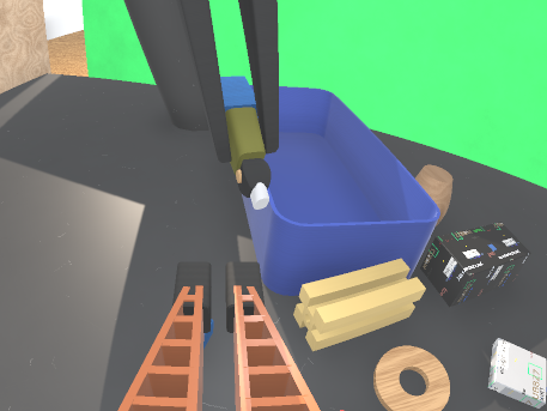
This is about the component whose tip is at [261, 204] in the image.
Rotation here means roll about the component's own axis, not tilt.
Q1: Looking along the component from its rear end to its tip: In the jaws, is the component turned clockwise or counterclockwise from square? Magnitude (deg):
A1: 9° counterclockwise
